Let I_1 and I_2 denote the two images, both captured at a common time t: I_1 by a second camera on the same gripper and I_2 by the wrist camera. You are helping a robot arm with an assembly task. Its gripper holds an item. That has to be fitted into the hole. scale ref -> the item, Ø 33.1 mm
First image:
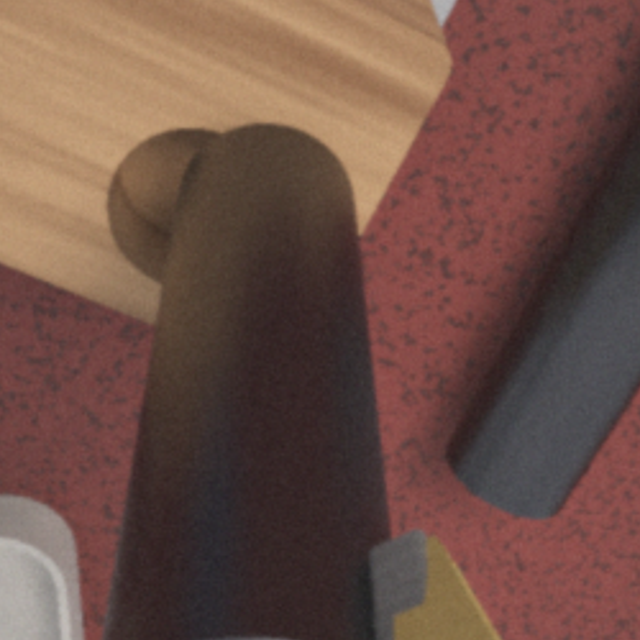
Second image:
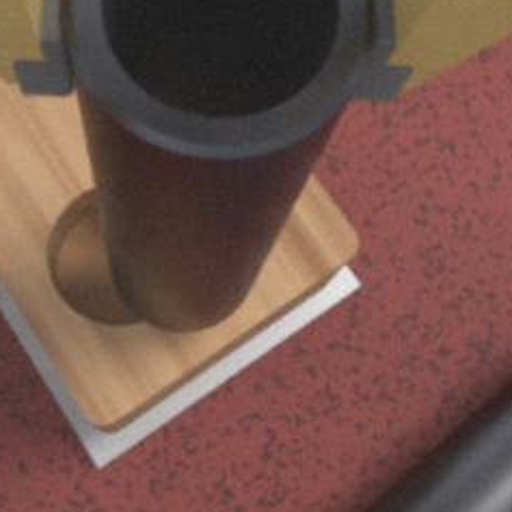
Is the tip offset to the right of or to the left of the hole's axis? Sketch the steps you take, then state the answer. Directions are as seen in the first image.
Tip at (266, 210), hole at (194, 213)
Gap along the axis ≈ 9.1 mm
Pushed straight in, it lands at (266, 190)
Its miss has a component of 70.1 px to the right
Scale that way ≈ 5.23 px/mm
Offset = 70.1 / 5.23 = 13.4 mm
=> right
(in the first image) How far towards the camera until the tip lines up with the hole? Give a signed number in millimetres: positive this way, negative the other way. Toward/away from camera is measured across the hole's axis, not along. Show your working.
Tip at (266, 210), hole at (194, 213)
Gap along the axis ≈ 9.1 mm
Pushed straight in, it lands at (266, 190)
Its miss has a component of 29.8 px nearer to the camera
Scale that way ≈ 4.9 px/mm
Offset = 29.8 / 4.9 = 6.1 mm
=> -6.1
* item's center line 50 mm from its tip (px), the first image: (262, 345)
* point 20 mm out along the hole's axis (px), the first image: (188, 259)
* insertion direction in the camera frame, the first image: [0.00, -0.59, 0.81]
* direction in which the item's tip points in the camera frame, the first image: [0.00, -0.59, 0.81]
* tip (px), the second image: (183, 258)
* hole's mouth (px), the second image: (120, 252)
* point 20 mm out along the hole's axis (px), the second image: (118, 233)
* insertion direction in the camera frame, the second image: [-0.07, 0.33, 0.94]
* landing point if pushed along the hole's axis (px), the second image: (182, 265)
